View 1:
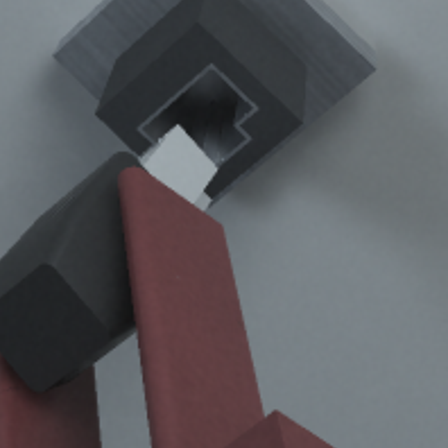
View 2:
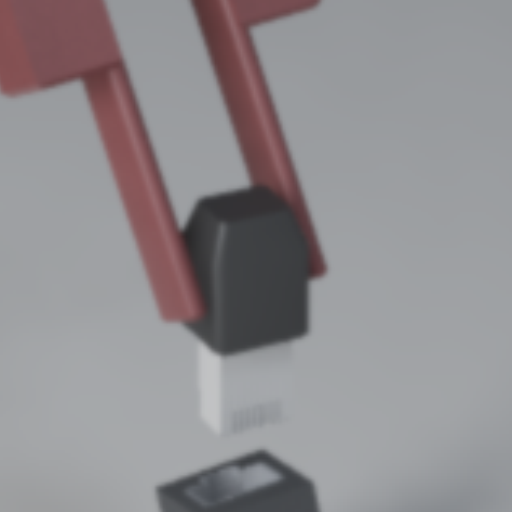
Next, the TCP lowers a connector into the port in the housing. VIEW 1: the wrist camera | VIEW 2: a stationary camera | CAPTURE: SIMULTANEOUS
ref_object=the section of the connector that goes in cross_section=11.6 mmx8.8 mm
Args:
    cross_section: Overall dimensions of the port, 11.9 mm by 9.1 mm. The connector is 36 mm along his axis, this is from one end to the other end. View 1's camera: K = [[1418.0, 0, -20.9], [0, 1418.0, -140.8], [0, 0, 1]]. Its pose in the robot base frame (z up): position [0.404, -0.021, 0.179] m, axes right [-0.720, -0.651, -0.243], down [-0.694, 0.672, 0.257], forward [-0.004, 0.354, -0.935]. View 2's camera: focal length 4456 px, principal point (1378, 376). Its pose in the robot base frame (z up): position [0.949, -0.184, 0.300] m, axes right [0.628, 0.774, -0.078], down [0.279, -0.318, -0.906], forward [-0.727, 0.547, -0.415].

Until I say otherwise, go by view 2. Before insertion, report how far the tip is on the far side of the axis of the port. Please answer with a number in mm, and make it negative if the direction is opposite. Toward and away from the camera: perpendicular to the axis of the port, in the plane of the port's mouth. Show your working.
View 2: tip at (246, 418), port at (234, 484)
View 1: tip at (163, 173), port at (197, 118)
Let g be the gap along the axis, d the offset away from view 2's camera, and s the offset to the right in view 2
s ≈ 3.7 mm
In view 2 it looks 9.2 mm out along the axis: 0.91 g + 0.4 d = 9.2
In view 1 it looks -2.2 mm across the axis (right is positive): 0.59 d - 0.81 s = -2.2
Solving: g = 9.5 mm, d = 1.4 mm
So: 1.4
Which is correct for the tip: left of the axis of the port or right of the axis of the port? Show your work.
Tip at (246, 418), port at (234, 484)
Gap along the axis ≈ 9.5 mm
Pushed straight in, it lands at (258, 476)
Its miss has a component of 25.3 px right
Scale that way ≈ 6.9 px/mm
Offset = 25.3 / 6.9 = 3.7 mm
So: right
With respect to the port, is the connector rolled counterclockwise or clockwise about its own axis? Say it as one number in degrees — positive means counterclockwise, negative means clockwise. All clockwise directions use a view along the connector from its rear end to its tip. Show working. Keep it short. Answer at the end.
Across its tip, its midline runs from (210, 428) to (282, 409)
Matched to the port, that would run from (210, 428) to (282, 409)
So it's rolled about 0°
So: 0
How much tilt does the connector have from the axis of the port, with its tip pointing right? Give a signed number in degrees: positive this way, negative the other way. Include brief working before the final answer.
Tip at (246, 418)
30 mm back along its center line: (244, 238)
If it were straight, that would be at (209, 232)
The difference has a component of 33.1 px right
At about 7.06 px/mm, that's 33.1 / 7.06 = 4.7 mm
Its rear end leans asin(4.7 / 30) = 9° that way, so its tip points left
So: -9
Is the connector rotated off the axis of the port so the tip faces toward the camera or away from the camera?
away
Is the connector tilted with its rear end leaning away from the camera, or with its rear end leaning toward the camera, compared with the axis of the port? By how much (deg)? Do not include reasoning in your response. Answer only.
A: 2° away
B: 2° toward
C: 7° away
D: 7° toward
D
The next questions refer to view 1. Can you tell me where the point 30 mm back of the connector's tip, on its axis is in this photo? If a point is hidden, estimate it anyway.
(65, 299)
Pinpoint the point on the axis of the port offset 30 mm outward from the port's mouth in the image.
(167, 248)
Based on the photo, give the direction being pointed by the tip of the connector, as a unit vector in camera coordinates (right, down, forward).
[0.43, -0.20, 0.88]
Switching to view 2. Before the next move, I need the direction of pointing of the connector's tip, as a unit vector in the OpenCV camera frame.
[-0.11, 0.87, 0.48]
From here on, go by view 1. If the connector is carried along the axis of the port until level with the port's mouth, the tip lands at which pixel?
(173, 137)
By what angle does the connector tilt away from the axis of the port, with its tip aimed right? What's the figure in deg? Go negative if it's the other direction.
11
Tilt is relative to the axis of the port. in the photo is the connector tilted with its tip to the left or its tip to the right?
right
